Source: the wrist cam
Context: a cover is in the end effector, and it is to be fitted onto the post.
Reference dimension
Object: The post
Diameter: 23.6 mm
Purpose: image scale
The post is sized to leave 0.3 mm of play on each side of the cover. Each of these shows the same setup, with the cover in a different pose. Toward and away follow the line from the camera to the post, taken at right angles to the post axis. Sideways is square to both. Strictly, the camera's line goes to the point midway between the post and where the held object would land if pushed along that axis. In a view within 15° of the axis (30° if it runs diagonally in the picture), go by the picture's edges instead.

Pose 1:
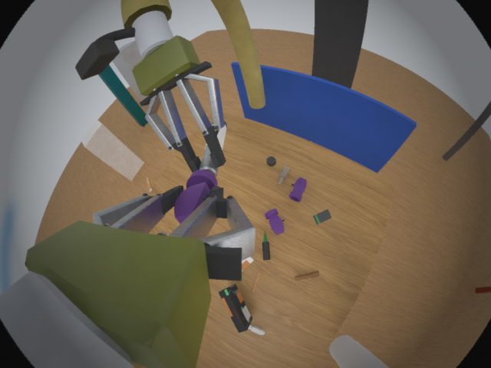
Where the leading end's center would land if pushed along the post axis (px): (205, 174)
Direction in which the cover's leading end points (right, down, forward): [0.06, -0.55, 0.83]

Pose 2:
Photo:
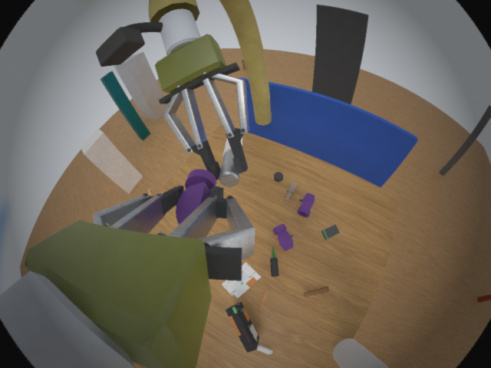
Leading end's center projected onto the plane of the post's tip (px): (202, 180)
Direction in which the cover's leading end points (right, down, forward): [0.02, -0.68, 0.73]

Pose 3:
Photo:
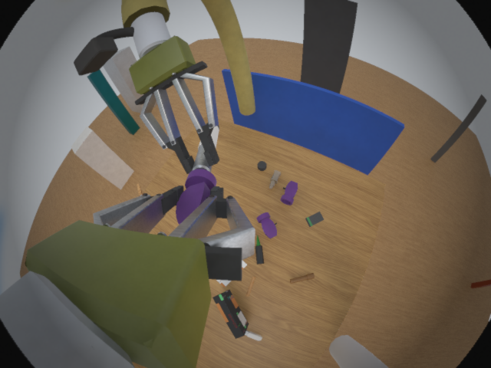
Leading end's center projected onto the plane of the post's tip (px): (203, 173)
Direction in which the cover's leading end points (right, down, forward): [0.02, -0.68, 0.73]

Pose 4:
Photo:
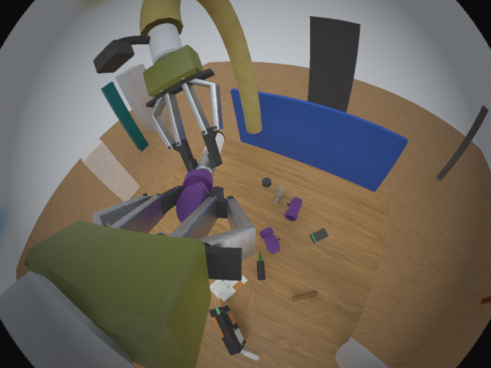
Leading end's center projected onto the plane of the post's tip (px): (201, 174)
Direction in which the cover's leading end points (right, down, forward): [-0.09, -0.61, 0.78]
